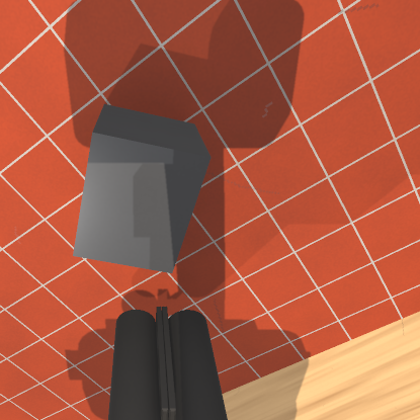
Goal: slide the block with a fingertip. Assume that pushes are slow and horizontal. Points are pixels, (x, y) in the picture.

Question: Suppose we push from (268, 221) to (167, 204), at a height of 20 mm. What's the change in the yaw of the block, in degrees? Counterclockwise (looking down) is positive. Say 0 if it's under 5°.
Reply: 0

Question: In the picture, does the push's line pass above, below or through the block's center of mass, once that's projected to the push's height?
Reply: Through it
